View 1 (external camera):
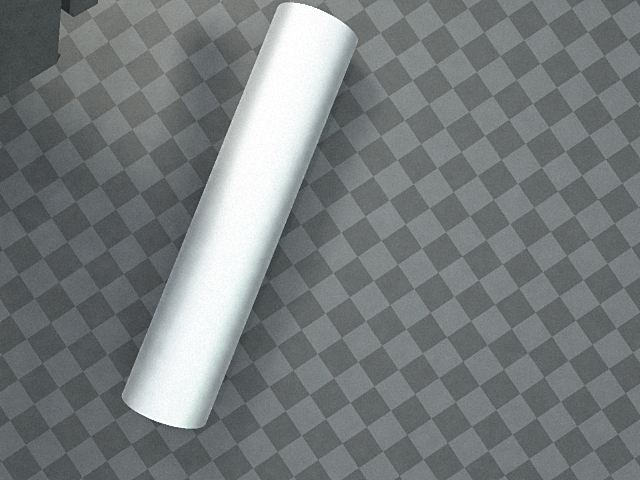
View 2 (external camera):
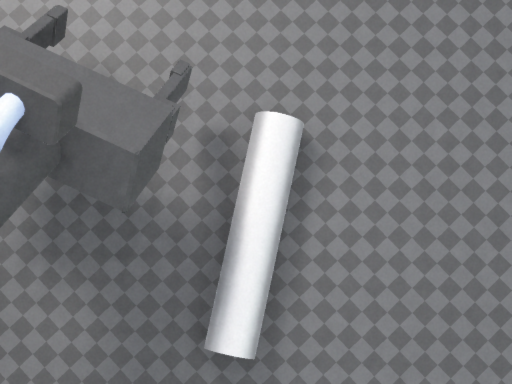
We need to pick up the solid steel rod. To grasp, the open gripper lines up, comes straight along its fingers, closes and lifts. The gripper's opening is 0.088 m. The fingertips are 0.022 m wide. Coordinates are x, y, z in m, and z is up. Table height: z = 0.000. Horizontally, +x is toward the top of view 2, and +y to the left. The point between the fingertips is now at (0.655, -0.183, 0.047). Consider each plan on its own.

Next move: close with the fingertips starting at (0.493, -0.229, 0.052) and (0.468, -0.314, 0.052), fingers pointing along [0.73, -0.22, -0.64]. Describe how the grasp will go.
The fingers miss it, and close on air.

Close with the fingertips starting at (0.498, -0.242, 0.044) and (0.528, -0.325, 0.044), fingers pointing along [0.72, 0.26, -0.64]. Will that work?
No
